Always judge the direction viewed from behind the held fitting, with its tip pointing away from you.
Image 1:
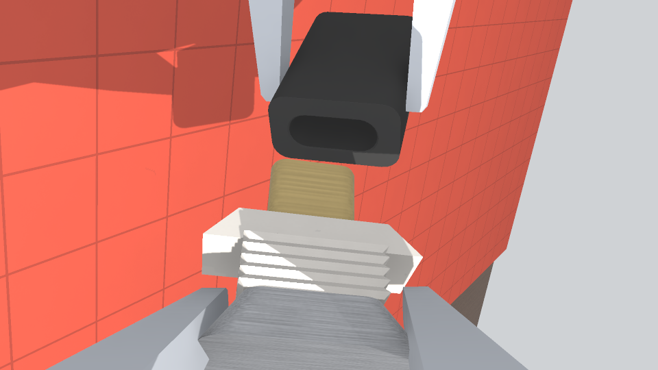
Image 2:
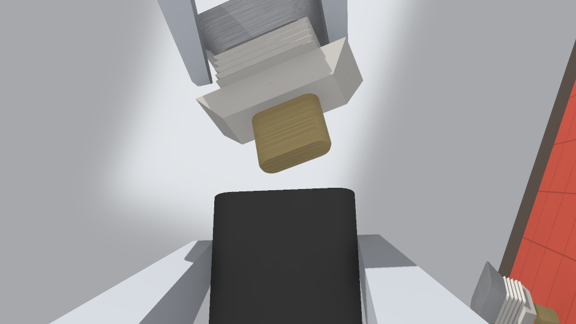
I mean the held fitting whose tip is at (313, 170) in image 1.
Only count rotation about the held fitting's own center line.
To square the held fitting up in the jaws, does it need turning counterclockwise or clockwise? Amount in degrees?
Counterclockwise, 14°
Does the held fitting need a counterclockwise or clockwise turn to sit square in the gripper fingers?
Counterclockwise
